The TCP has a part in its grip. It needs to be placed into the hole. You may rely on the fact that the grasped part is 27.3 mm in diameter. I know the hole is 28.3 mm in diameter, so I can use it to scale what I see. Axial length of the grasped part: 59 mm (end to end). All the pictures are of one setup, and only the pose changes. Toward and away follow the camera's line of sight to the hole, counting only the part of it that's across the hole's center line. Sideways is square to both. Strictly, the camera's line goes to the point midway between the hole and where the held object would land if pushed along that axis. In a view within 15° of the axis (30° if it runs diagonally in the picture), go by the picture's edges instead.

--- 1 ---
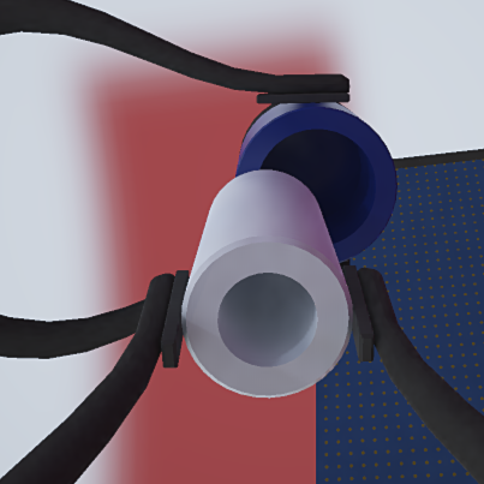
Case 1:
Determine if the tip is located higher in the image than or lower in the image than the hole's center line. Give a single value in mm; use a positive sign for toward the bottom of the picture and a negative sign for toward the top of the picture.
9.0
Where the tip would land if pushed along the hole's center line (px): (265, 226)
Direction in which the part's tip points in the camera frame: [-0.03, -0.20, 0.98]

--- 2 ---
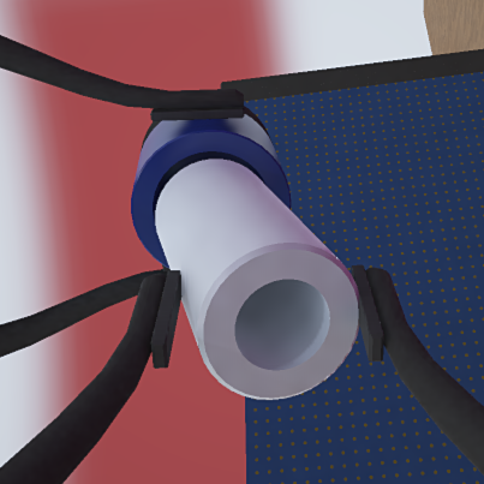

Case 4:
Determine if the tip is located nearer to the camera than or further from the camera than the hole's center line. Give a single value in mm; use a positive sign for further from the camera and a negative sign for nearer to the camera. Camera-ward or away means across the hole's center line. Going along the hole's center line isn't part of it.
0.0
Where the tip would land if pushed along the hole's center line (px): (213, 207)
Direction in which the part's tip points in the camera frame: [-0.28, -0.26, 0.93]

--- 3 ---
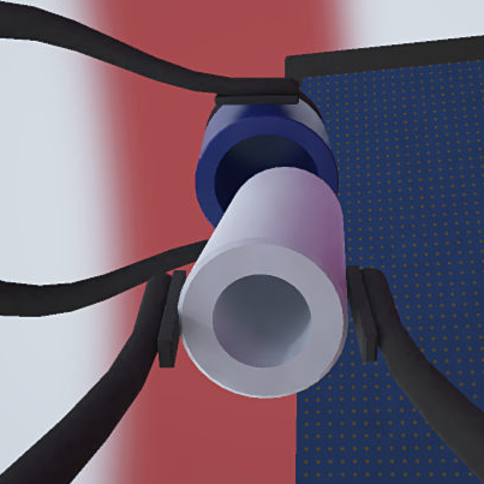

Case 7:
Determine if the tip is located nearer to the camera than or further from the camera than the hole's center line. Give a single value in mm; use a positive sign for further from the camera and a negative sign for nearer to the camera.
0.8
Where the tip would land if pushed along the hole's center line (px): (282, 186)
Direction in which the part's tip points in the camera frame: [0.07, -0.21, 0.98]

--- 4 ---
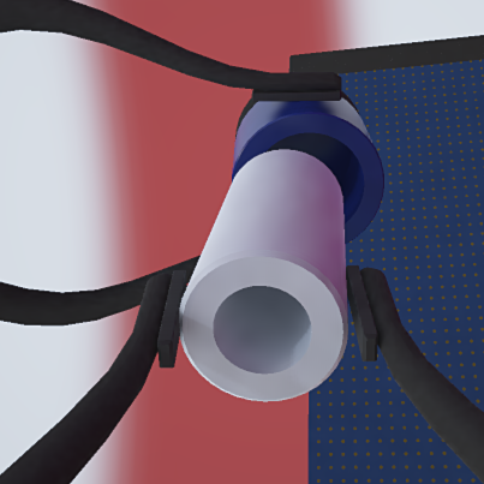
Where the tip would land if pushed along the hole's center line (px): (283, 187)
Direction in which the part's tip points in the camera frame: [0.06, -0.31, 0.95]

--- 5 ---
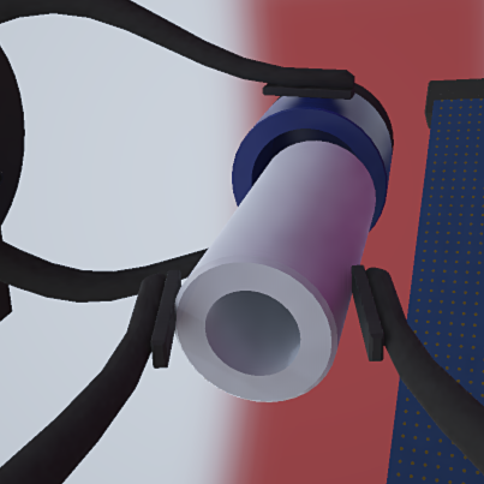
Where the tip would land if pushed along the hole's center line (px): (321, 185)
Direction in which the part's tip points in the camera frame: [0.22, -0.36, 0.91]

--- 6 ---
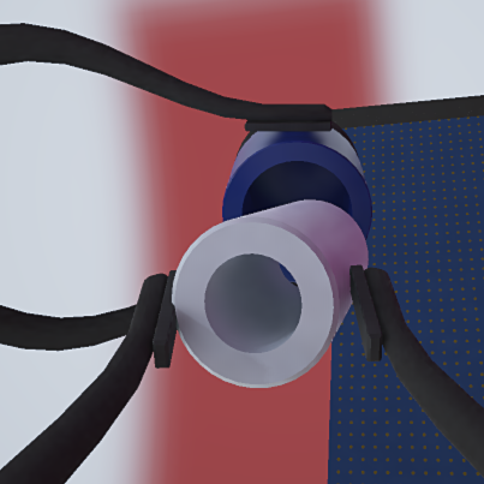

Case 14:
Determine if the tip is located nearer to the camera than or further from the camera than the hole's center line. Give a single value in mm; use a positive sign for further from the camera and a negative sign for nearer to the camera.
5.4
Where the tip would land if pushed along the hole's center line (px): (309, 233)
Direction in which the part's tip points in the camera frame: [0.19, -0.03, 0.98]

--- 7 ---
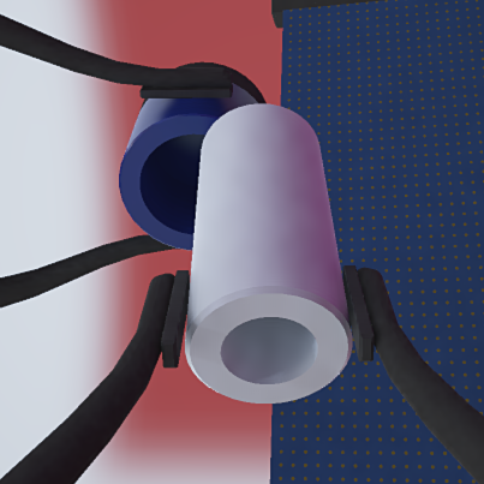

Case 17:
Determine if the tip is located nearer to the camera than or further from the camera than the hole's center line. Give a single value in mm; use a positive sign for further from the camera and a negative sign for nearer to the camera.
-14.1
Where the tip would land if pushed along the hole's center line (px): (260, 138)
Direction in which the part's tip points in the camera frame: [-0.05, -0.57, 0.82]

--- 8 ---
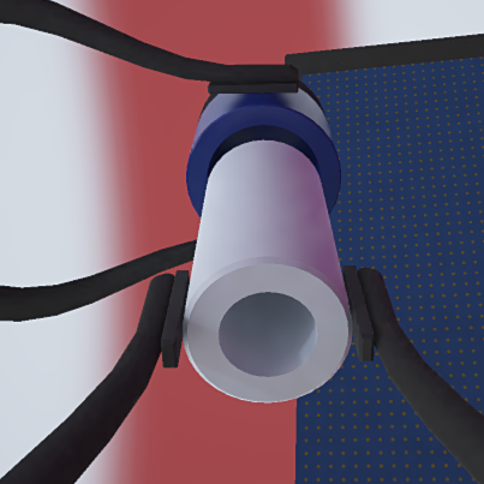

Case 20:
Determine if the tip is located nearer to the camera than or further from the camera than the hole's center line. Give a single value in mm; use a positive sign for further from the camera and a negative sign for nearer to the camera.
0.0
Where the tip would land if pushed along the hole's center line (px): (264, 179)
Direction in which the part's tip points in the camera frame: [-0.04, -0.36, 0.93]
